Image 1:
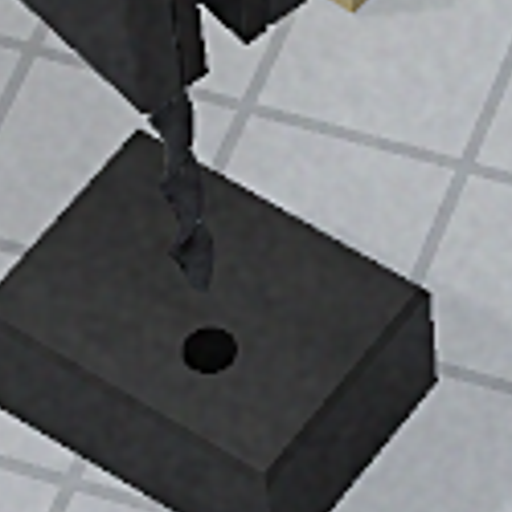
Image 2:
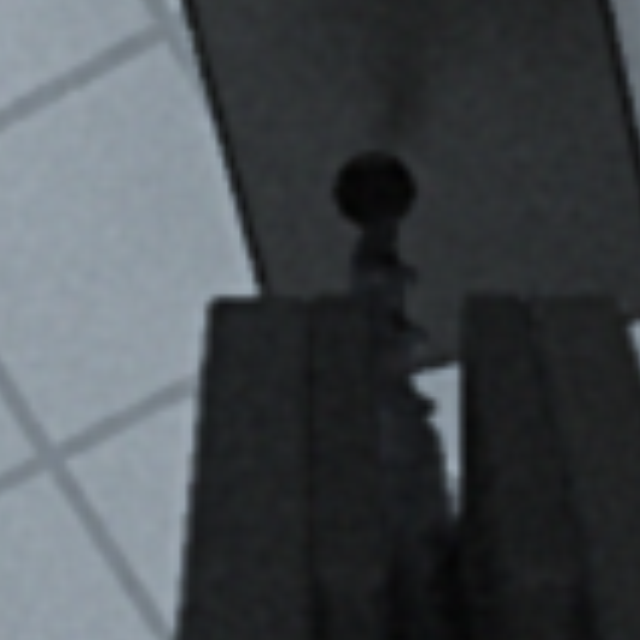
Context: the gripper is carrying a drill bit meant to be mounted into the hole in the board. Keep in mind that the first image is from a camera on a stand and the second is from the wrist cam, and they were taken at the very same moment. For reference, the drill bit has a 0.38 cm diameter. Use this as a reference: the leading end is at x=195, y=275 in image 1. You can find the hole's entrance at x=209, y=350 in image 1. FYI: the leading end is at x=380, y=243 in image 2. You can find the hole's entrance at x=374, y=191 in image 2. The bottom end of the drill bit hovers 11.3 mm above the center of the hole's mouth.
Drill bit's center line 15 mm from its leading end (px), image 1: x=179, y=174
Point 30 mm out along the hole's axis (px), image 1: x=178, y=151
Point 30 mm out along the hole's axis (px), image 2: x=391, y=370
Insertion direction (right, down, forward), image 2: [0.00, -0.32, 0.95]
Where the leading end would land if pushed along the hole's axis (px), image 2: x=374, y=184
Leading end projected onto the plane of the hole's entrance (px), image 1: x=206, y=347
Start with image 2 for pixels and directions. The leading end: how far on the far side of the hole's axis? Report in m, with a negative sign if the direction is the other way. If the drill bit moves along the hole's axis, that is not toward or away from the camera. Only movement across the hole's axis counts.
0.000
